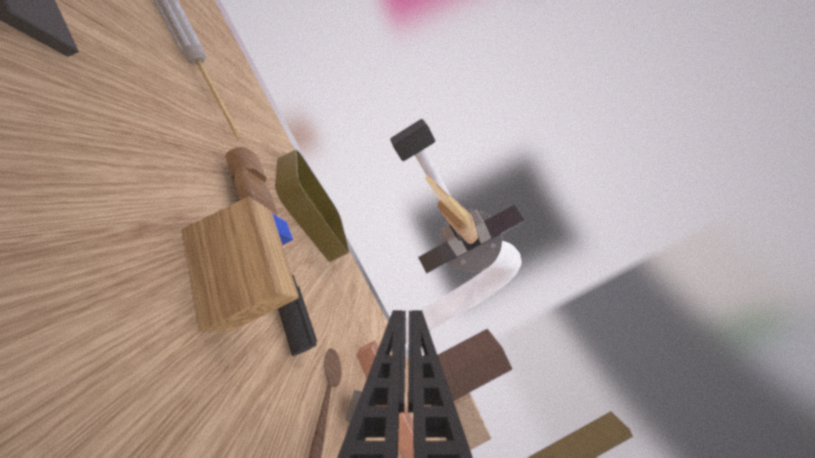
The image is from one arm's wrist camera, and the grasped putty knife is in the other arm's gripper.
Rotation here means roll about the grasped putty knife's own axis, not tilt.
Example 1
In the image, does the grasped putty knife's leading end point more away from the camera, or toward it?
toward

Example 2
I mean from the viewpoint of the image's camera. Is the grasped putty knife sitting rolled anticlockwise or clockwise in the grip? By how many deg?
15 degrees anticlockwise

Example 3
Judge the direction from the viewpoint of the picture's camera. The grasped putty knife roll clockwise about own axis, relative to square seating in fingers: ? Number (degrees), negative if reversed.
-15

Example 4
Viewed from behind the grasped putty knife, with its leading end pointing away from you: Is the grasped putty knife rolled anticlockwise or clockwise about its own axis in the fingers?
clockwise

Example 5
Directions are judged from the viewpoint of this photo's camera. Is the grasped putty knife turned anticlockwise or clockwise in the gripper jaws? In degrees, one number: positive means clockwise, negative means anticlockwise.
-15
